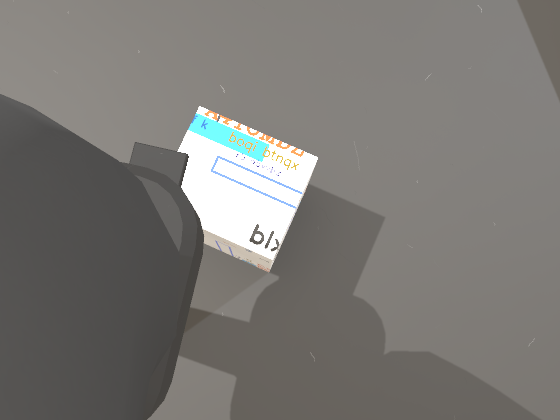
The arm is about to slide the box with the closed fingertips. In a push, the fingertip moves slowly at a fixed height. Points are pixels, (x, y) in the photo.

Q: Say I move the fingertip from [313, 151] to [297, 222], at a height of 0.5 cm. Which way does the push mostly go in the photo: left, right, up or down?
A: down

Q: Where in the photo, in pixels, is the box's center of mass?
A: [237, 197]

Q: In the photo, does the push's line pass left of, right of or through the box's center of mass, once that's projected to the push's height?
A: Right of it

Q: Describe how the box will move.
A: It slides, and turns clockwise by about 40° (seen from above).
